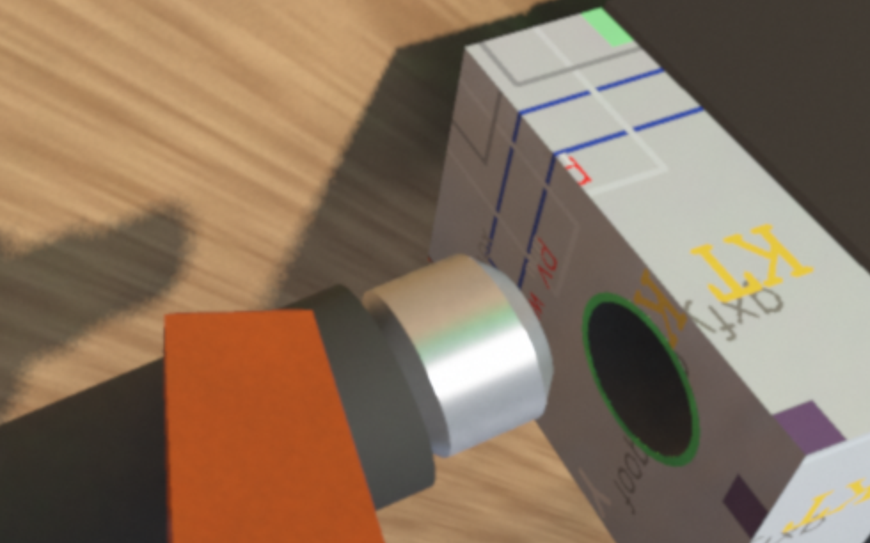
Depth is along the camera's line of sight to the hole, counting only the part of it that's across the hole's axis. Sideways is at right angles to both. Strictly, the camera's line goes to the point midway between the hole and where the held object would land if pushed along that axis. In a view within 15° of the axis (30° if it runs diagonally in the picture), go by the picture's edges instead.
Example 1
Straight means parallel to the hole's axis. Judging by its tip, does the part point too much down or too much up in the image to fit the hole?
up
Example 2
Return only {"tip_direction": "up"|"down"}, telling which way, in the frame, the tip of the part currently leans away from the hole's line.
{"tip_direction": "up"}
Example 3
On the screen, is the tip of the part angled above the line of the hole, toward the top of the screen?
Yes
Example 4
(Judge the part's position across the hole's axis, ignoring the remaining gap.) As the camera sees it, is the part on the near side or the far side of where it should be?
the near side
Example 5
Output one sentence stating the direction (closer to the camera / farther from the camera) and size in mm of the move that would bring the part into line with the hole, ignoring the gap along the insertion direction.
Move it 16 mm farther from the camera.
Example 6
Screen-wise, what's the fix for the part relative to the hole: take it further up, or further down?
Take it further down on the screen.
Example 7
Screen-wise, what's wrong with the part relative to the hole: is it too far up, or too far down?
It's too far up on the screen.
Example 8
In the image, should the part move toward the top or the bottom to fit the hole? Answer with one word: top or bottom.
bottom
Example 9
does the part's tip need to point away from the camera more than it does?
yes
